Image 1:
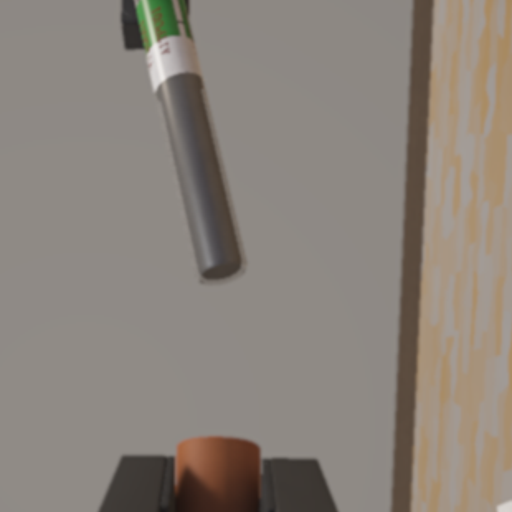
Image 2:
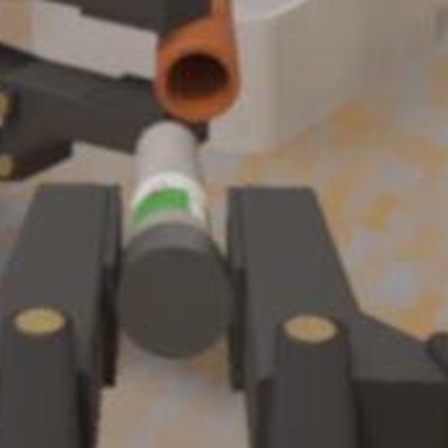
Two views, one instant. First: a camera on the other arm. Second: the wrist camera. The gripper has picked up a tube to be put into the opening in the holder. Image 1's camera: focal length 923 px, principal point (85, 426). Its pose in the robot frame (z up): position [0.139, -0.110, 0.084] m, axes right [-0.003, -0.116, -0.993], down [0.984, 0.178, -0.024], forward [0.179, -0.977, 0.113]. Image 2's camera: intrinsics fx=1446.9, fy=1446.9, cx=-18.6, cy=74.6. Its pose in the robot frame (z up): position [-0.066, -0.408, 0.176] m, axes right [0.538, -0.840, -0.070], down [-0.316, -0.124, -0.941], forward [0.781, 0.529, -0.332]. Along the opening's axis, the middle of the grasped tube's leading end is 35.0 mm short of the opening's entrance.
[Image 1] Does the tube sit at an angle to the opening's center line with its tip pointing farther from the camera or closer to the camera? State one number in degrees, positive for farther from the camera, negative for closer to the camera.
-1

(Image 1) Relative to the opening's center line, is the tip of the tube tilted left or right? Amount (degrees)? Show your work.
Tip at (222, 274)
50 mm back along its center line: (175, 72)
If it were straight, that would be at (225, 63)
The difference has a component of 49.4 px left
At about 4.58 px/mm, that's 49.4 / 4.58 = 10.8 mm
Its rear end leans asin(10.8 / 50) = 12° that way, so its tip points right
Answer: right, 12 degrees

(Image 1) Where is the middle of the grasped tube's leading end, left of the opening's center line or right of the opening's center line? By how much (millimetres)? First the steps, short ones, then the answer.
Tip at (222, 274), opening at (218, 446)
Gap along the axis ≈ 35.0 mm
Pushed straight in, it lands at (219, 439)
Its miss has a component of 1.0 px right
Scale that way ≈ 5.09 px/mm
Offset = 1.0 / 5.09 = 0.2 mm
Answer: right, 0.2 mm

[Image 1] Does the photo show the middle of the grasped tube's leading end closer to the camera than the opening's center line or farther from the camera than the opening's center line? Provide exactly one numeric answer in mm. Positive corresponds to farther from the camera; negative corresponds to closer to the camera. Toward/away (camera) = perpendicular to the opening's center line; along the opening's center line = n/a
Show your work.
Image 1: tip at (222, 274), opening at (218, 446)
Image 2: tip at (167, 152), opening at (197, 82)
Let g be the gap along the axis, d the offset away from image 1's camera, and s the offset to the right in image 1
s ≈ 0.2 mm
In image 1 it looks 35.3 mm out along the axis: 0.97 g - 0.24 d = 35.3
In image 2 it looks -5.6 mm across the axis (right is positive): 1.0 d - 0.05 s = -5.6
Solving: g = 35.0 mm, d = -5.6 mm
Answer: -5.6
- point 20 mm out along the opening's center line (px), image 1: (219, 352)
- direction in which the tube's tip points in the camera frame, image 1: [0.16, 0.94, -0.29]
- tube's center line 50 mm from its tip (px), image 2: (170, 217)
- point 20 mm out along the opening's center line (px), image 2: (199, 120)
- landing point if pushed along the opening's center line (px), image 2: (168, 83)
